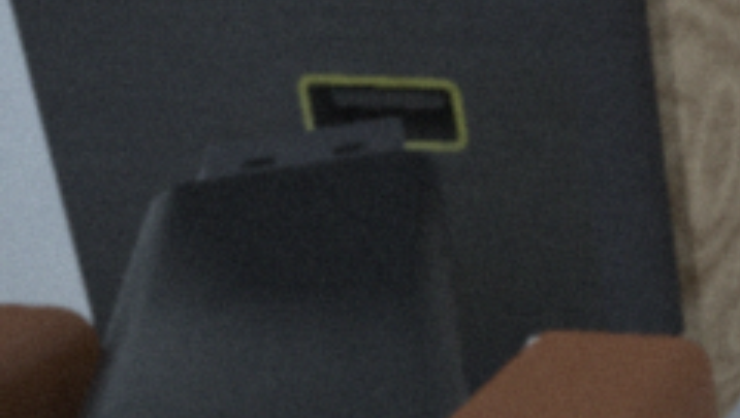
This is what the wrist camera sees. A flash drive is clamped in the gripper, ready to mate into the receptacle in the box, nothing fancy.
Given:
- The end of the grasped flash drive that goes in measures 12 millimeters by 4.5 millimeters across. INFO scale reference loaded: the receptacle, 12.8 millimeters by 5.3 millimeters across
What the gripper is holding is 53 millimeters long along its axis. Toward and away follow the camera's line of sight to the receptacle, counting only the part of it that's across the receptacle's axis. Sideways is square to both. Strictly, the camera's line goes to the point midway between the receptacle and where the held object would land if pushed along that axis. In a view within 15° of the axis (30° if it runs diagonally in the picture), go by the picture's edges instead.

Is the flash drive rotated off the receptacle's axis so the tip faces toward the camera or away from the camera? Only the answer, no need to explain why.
Away
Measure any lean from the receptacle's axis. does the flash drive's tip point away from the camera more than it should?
yes
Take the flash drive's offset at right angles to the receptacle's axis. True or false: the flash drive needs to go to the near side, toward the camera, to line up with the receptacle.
False
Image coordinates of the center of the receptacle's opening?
[383, 112]
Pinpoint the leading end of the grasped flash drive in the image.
[311, 156]
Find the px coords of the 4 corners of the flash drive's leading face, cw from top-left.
[207, 143], [400, 115], [409, 168], [218, 199]
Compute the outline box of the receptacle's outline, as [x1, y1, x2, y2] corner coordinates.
[304, 81, 461, 143]
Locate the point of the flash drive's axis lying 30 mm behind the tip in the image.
[294, 336]
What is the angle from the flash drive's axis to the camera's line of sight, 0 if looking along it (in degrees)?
21 degrees
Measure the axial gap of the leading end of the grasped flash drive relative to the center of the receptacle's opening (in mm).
13 mm
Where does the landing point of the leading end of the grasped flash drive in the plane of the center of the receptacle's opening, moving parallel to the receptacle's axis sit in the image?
[421, 95]
